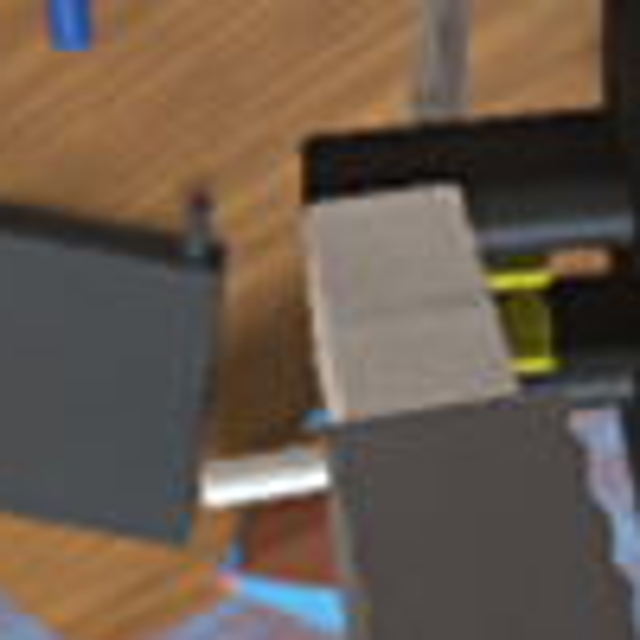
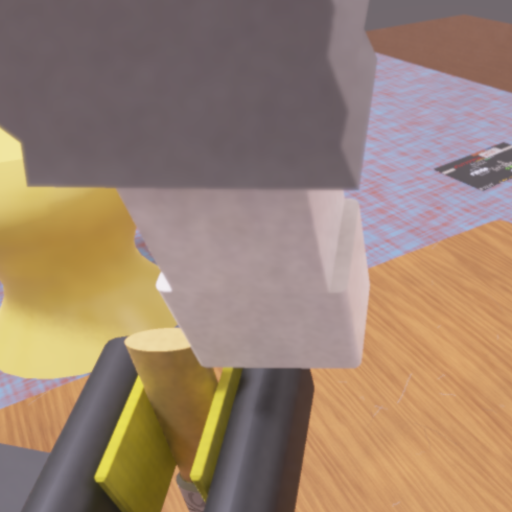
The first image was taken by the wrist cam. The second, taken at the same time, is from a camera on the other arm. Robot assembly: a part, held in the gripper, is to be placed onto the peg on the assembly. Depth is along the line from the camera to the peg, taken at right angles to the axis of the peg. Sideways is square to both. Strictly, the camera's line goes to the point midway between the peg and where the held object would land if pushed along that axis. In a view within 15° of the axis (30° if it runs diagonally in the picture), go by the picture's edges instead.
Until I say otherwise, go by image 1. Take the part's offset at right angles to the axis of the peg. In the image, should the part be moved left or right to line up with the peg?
Right
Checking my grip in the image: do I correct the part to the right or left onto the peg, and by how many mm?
Right, 3 mm
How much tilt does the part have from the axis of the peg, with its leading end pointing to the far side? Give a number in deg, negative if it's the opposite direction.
+2
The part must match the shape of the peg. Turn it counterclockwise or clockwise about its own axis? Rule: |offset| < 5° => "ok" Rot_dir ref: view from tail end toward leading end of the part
ok
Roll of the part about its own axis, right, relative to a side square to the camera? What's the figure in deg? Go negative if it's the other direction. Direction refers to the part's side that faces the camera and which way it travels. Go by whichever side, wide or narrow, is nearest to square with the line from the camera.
+8
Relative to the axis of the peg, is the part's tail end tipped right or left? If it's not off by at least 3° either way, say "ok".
Right
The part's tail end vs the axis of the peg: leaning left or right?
Right
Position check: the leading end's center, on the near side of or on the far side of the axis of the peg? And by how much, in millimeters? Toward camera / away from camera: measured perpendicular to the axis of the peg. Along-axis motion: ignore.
Near side, 12 mm
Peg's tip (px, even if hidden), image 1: (411, 392)
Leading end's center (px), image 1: (385, 277)
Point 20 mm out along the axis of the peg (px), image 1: (395, 593)
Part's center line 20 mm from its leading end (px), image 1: (438, 472)
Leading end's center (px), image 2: (289, 322)
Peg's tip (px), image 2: (164, 339)
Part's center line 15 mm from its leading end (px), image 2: (255, 213)
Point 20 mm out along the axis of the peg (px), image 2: (96, 154)
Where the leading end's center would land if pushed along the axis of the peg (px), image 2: (291, 332)
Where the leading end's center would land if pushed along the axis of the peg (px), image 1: (387, 264)
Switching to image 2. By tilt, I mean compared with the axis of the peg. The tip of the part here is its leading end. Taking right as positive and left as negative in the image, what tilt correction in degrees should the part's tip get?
-6°
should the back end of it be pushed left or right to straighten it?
right
